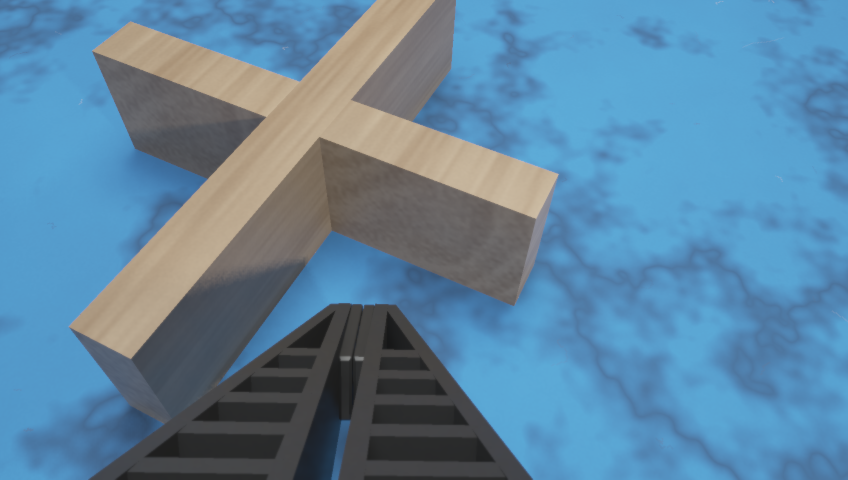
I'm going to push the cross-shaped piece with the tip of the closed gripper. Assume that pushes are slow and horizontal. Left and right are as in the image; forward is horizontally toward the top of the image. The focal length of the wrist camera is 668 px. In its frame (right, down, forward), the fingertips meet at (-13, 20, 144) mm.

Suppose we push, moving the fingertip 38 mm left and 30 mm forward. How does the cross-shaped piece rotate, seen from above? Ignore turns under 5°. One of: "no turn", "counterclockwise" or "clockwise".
clockwise
